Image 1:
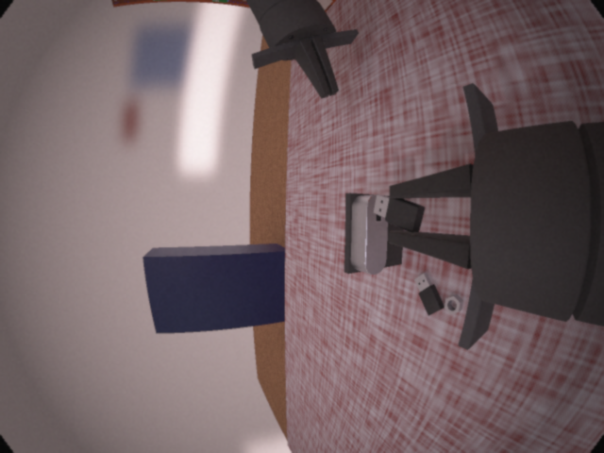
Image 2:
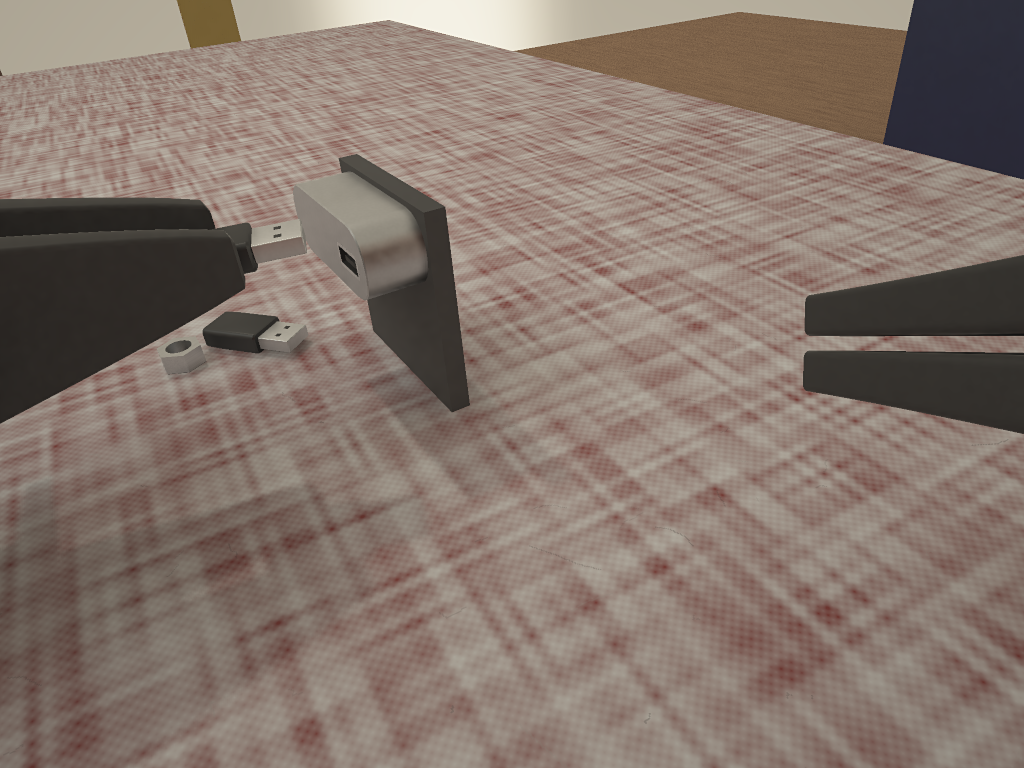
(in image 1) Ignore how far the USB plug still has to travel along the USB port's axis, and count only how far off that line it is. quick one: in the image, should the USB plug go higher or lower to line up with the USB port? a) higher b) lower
b
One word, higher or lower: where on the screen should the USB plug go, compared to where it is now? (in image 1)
lower
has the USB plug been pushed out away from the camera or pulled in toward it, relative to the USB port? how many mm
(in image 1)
pulled in toward the camera, 11.6 mm
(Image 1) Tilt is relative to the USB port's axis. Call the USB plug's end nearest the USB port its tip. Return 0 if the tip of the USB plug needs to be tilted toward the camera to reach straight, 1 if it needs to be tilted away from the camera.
1
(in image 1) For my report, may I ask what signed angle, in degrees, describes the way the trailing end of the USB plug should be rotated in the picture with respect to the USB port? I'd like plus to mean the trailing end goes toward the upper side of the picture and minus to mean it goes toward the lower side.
+16°
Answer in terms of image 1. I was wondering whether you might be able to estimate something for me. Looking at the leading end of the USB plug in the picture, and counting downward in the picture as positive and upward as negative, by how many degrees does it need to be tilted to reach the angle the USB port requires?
+16°
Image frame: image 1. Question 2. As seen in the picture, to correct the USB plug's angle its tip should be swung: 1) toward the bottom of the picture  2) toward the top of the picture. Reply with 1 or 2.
1
